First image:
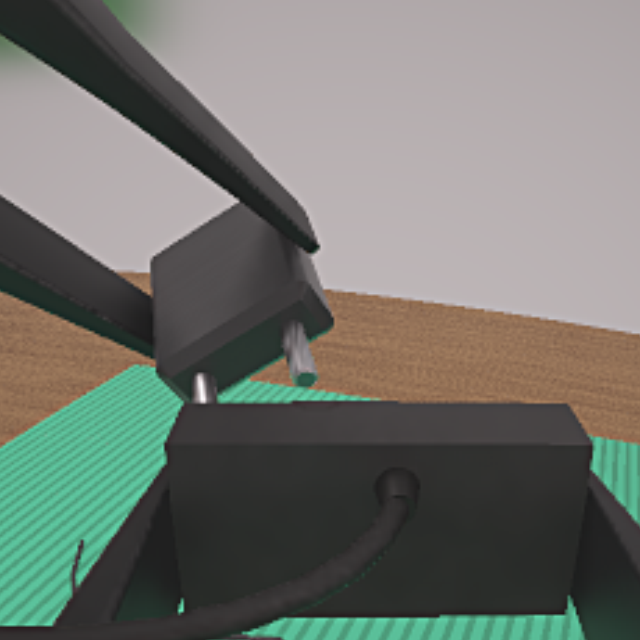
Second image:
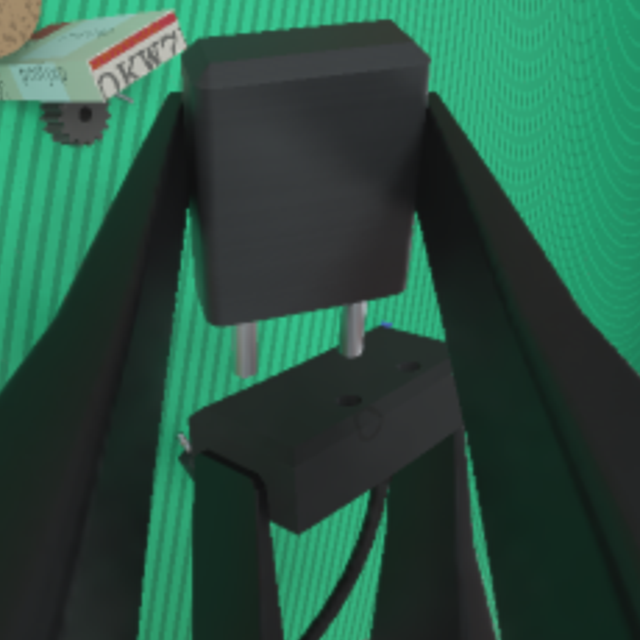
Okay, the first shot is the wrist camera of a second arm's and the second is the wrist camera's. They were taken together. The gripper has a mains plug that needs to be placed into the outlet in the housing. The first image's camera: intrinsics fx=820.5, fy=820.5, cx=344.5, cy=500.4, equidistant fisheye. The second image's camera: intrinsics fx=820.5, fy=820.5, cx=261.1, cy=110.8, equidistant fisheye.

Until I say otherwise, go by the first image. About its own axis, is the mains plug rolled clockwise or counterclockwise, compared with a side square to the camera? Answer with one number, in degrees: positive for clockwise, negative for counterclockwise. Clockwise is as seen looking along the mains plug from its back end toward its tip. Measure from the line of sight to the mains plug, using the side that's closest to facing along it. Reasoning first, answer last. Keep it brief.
Across its tip, its midline runs from [201, 440] to [316, 373]
Square to the camera, that would run from [190, 422] to [325, 393]
So it's rolled about 23° clockwise
So: 23
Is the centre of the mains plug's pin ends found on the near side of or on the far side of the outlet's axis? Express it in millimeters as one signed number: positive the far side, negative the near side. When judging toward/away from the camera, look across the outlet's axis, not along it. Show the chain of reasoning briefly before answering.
The first image: tip at [257, 407], outlet at [390, 435]
The second image: tip at [298, 360], outlet at [380, 382]
Let g be the gap along the axis, d the offset away from the first image's camera, and s the offset to the right in the first image
s ≈ -21.6 mm
In the first image it looks 7.4 mm out along the axis: 0.42 g - 0.89 d - 0.19 s = 7.4
In the second image it looks 4.3 mm out along the axis: 0.9 g + 0.25 d + 0.35 s = 4.3
Solving: g = 12.6 mm, d = 2.2 mm
So: 2.2
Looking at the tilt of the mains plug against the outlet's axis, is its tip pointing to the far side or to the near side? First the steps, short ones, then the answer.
Tip at [257, 407]
50 mm back along its center line: [226, 260]
If it were straight, that would be at [279, 322]
The difference has a component of 63.3 px to the near side
At about 4.38 px/mm, that's 63.3 / 4.38 = 14.5 mm
Its back end leans asin(14.5 / 50) = 17° that way, so its tip points to the far side
So: Far side
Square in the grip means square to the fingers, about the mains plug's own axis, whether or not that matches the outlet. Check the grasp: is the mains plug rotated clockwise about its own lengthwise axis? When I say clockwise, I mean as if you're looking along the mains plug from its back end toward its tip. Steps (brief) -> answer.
Across its tip, its midline runs from [201, 440] to [316, 373]
Square in the fingers, that would run from [212, 449] to [305, 363]
So it's rolled about 15° counterclockwise
So: No
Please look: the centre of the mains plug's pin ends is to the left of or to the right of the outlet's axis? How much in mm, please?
21.6 mm left
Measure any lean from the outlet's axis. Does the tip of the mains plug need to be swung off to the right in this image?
No.
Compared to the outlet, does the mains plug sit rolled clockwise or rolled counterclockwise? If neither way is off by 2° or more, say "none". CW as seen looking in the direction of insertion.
Clockwise
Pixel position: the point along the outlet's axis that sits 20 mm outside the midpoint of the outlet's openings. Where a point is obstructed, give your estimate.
[385, 388]
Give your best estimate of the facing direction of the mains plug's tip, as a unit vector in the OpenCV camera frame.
[0.21, 0.72, -0.66]
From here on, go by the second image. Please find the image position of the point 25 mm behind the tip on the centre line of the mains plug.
[301, 248]
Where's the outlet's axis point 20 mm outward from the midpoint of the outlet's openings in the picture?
[377, 288]
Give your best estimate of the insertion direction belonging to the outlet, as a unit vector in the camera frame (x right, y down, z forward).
[0.07, 0.99, 0.11]
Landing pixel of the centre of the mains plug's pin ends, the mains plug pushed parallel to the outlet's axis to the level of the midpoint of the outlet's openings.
[301, 423]
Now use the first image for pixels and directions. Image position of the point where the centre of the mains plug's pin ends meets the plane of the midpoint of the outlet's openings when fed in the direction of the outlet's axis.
[249, 439]
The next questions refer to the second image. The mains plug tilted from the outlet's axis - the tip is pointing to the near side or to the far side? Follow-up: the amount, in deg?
21° to the far side
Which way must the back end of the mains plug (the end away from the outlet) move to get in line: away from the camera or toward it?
Away from the camera
